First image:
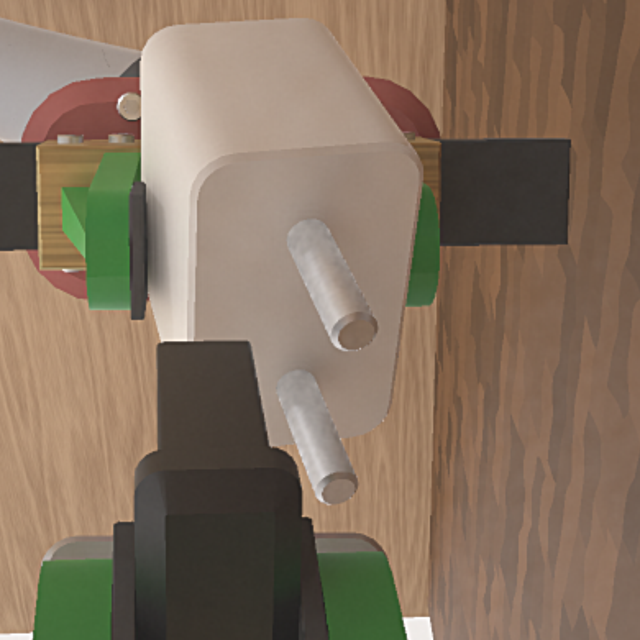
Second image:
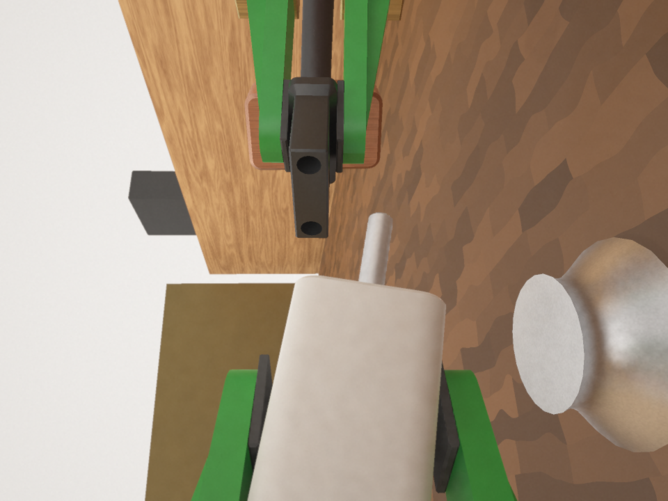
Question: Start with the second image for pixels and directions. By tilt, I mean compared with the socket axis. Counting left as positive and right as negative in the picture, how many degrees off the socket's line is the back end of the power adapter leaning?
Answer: 9°
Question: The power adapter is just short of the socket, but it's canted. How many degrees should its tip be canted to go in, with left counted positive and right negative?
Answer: +9°
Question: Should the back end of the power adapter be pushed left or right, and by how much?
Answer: Right, 9°
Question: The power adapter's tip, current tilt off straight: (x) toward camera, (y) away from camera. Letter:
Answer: x
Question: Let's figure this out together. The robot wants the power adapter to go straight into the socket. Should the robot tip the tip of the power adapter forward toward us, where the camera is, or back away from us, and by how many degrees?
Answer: Back away from us, 13 degrees.
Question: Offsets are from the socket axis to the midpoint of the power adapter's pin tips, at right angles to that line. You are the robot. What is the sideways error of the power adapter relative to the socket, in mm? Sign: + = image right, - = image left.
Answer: +13.7 mm
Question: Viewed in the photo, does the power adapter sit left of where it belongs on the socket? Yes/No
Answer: No
